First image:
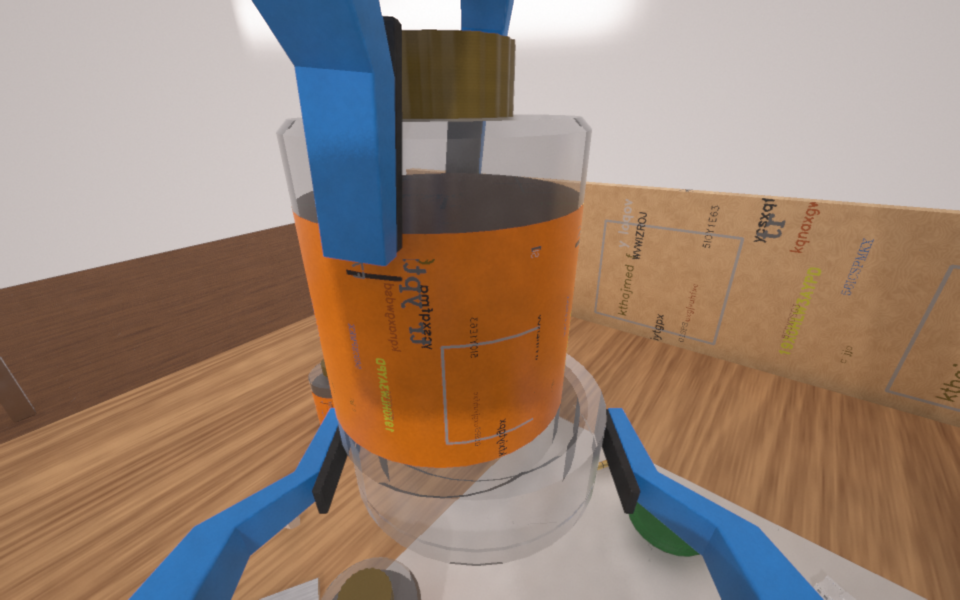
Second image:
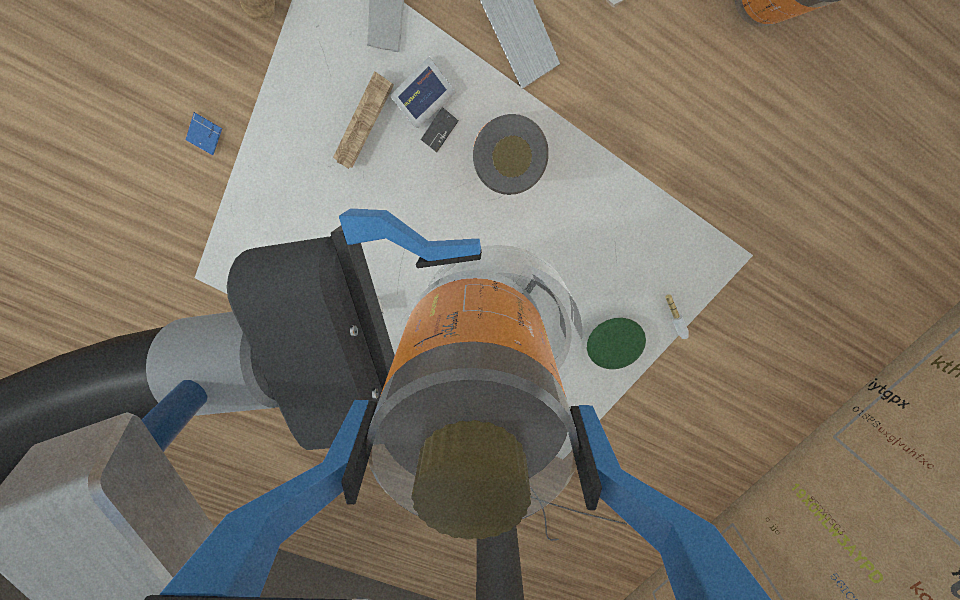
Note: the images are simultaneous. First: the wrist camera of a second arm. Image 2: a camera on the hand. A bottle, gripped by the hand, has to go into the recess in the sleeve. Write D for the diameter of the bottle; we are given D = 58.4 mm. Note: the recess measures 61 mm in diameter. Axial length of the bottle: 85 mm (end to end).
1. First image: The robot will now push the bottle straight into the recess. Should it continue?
Not yet. Move the bottle 7 mm to the right and 9 mm away from the viewer. Then slide it straight in.
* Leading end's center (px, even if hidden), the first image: (451, 410)
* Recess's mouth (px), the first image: (476, 390)
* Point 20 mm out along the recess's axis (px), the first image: (476, 332)
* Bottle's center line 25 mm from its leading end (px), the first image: (447, 332)
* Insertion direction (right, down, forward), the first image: [0.00, 0.90, 0.44]
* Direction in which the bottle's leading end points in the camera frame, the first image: [0.01, 0.89, 0.45]
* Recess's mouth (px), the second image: (498, 340)
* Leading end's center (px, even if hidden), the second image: (475, 331)
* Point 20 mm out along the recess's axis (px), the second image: (501, 366)
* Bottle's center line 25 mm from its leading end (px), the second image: (474, 362)
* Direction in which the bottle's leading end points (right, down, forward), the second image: [0.01, -0.43, 0.90]
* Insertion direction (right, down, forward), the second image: [-0.01, -0.43, 0.90]
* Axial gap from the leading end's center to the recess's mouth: 1 mm
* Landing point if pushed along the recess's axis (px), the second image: (475, 330)
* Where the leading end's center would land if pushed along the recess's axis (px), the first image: (451, 411)
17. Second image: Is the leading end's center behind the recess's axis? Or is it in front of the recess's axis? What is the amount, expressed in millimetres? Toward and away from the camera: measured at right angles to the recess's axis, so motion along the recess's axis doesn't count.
6 mm in front
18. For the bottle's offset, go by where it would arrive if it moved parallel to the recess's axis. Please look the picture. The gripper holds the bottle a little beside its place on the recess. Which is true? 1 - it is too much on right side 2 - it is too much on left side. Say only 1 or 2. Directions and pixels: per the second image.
2
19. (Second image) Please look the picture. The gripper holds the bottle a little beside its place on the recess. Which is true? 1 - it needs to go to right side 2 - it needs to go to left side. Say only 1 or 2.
1
